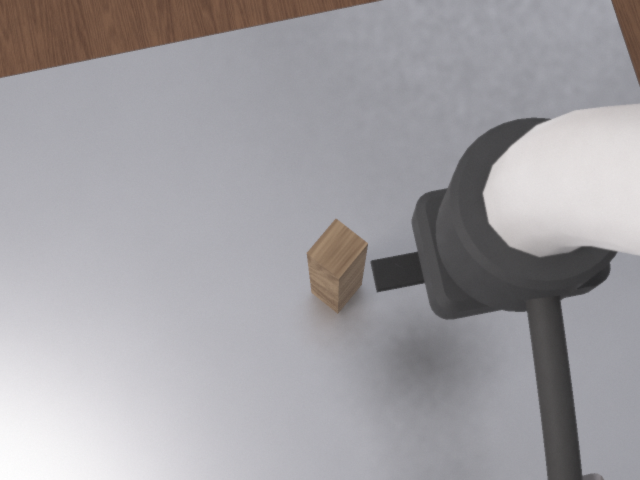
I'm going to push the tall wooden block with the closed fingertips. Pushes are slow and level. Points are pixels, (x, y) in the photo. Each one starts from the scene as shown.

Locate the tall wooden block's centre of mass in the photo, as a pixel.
(336, 270)

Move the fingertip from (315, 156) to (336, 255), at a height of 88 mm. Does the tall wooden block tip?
Yes.

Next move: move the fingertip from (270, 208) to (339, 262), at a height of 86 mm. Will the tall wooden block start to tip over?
Yes.
